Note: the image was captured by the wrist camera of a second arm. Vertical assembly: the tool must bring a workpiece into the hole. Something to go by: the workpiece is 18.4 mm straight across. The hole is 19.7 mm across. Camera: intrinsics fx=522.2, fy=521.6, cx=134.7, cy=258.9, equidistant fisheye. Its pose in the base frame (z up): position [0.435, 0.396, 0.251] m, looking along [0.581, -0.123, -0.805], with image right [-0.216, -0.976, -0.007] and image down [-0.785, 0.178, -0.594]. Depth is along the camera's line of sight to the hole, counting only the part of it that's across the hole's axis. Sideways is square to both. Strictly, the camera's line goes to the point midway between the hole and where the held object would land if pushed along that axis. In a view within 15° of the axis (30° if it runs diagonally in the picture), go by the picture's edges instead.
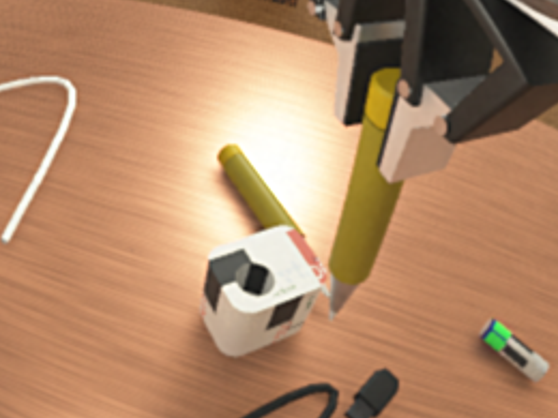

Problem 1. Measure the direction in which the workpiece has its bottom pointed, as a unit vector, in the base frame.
[-0.05, -0.10, -0.99]

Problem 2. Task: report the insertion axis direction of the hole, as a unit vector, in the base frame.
[0.00, 0.00, -1.00]

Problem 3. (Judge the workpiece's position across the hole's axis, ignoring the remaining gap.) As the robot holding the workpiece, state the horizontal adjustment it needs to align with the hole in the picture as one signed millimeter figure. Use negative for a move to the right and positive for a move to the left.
+40.8 mm

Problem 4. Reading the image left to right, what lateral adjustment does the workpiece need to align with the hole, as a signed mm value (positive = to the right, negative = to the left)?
-40.8 mm

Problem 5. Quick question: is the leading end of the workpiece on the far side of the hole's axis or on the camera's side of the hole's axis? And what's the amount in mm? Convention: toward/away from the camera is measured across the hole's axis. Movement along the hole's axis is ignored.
4.6 mm to the camera's side

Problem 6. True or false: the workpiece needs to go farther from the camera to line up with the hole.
True

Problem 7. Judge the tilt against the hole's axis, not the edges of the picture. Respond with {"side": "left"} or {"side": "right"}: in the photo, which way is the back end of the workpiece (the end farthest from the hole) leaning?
{"side": "left"}

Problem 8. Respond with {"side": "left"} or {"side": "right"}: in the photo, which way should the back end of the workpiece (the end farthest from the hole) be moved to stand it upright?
{"side": "right"}

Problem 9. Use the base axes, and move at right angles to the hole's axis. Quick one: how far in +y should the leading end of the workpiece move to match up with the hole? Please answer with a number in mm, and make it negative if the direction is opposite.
27.0
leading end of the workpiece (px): (330, 319)
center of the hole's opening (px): (255, 279)
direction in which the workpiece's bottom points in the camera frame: [0.11, 0.61, 0.78]
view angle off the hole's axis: 36°
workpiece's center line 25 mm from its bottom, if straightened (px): (347, 289)
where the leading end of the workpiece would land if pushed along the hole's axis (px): (329, 321)
